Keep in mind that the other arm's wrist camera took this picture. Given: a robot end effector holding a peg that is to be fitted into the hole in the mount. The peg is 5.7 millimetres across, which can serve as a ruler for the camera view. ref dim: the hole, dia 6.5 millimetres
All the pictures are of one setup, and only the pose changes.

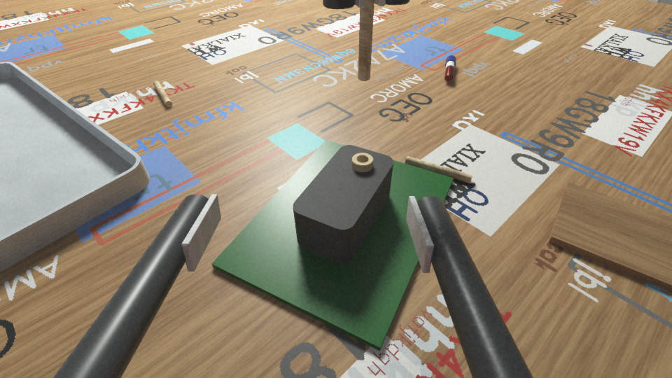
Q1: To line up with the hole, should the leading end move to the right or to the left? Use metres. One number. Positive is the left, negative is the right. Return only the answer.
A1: -0.001
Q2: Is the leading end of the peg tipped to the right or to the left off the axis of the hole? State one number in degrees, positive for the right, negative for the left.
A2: 0
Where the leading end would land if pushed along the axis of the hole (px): (360, 157)
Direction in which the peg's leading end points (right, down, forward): [0.02, 0.63, 0.77]

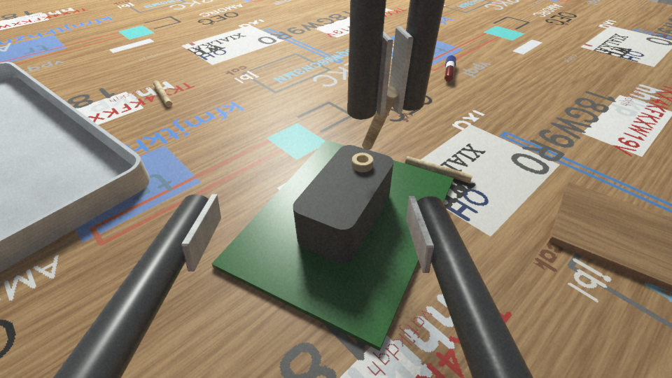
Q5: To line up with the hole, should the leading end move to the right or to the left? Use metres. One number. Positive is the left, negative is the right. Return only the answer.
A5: 0.002
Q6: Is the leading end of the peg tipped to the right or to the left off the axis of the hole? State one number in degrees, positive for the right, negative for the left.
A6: -11
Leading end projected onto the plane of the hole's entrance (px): (366, 162)
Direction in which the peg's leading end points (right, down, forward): [-0.15, 0.39, 0.91]

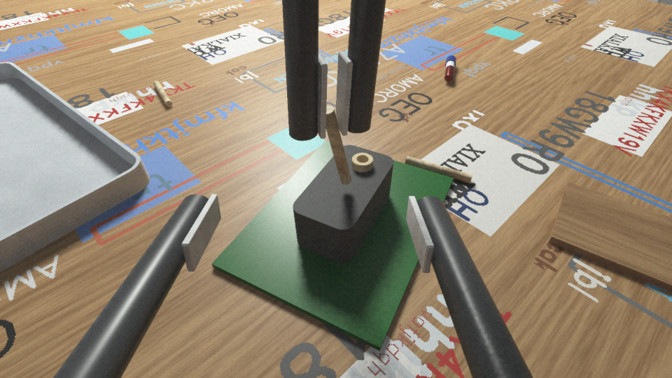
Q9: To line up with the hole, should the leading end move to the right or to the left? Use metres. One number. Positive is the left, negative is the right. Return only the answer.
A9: -0.008
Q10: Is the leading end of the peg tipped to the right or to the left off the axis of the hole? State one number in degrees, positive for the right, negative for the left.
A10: 11
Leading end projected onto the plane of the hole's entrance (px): (346, 181)
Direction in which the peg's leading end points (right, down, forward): [0.20, 0.66, 0.72]

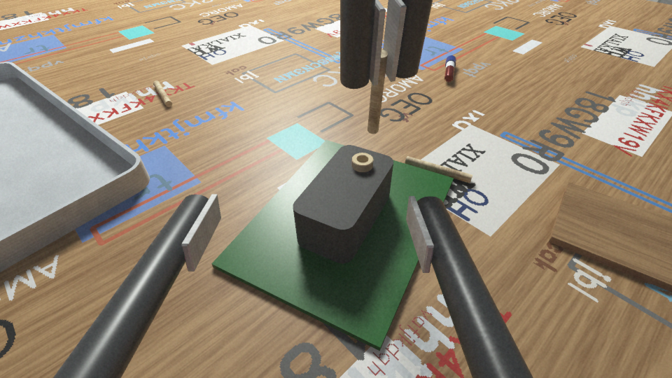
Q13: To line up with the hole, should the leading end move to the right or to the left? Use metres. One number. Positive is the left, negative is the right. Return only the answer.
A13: 0.005
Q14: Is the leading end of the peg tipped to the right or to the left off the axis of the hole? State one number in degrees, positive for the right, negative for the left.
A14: -1
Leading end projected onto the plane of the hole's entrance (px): (370, 160)
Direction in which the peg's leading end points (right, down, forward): [0.01, 0.58, 0.82]

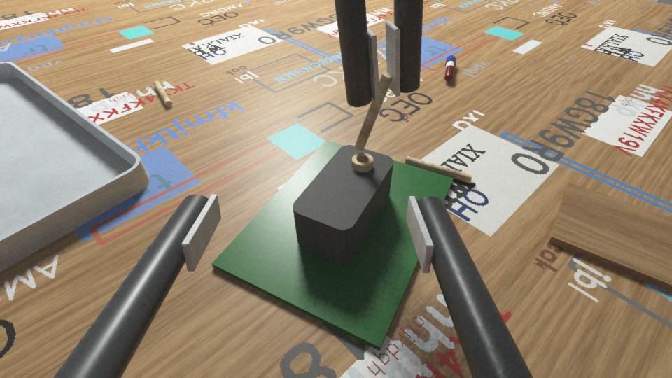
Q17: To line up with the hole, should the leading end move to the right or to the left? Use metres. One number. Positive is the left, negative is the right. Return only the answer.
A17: -0.002
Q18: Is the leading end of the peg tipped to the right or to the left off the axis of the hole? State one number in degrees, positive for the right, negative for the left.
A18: -16
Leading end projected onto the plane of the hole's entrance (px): (359, 151)
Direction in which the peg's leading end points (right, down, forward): [-0.27, 0.72, 0.65]

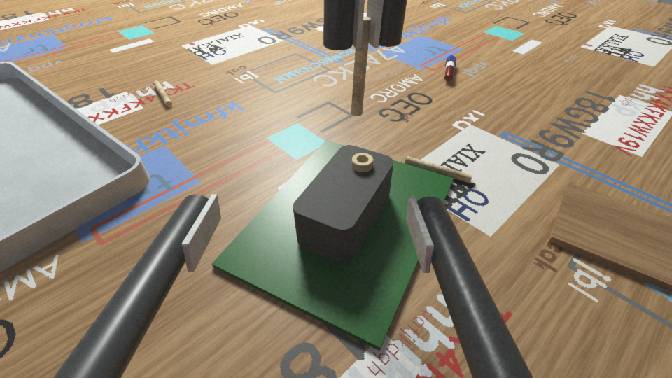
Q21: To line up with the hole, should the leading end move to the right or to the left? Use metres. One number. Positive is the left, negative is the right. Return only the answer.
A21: -0.004
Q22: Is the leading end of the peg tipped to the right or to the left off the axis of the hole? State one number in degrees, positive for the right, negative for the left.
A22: -2
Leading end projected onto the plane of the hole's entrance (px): (355, 159)
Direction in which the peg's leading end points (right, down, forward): [-0.03, 0.76, 0.65]

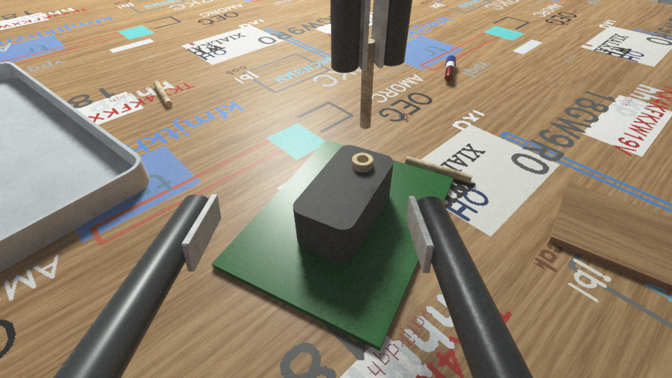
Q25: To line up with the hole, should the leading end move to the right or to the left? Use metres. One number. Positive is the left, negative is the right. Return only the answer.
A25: 0.000
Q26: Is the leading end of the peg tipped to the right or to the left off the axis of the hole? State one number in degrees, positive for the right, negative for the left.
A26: 1
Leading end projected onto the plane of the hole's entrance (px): (363, 154)
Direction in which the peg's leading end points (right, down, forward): [0.02, 0.73, 0.68]

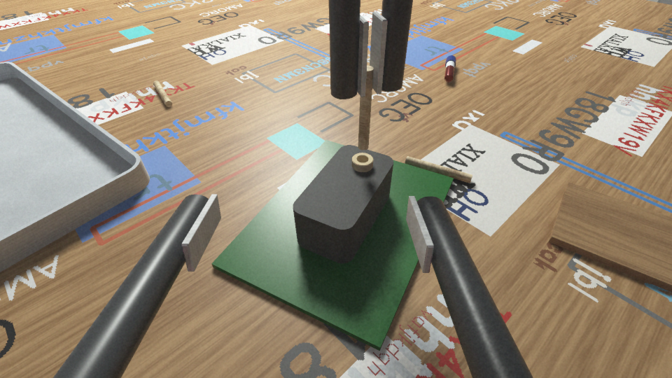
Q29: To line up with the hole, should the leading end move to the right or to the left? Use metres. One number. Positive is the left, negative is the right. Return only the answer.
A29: 0.000
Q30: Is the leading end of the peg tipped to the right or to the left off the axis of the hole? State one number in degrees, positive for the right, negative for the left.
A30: 0
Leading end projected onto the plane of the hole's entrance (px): (362, 158)
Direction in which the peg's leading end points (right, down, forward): [0.01, 0.73, 0.68]
